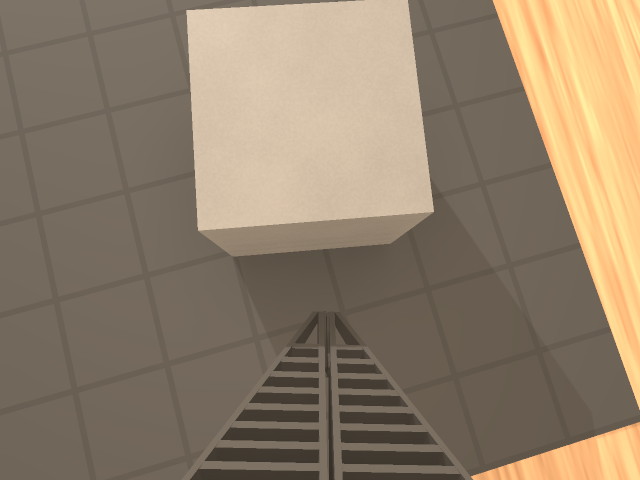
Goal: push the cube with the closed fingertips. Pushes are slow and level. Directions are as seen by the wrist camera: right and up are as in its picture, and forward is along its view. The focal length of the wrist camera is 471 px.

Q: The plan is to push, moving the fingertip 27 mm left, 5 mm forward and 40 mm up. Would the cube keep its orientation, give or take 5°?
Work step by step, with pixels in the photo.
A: The push goes from (326, 317) to (241, 190).
In the photo, it goes mostly up.
The center of mass is at (306, 147).
The push's line passes left of the center of mass.
Pushing up, left of the center of mass, turns it clockwise.
Answer: No

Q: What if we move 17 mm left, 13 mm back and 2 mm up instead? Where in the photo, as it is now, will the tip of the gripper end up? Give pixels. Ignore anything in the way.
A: (265, 318)

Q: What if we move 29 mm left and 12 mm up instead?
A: (233, 277)

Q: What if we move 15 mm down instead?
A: (326, 364)

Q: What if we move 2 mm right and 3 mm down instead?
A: (332, 327)
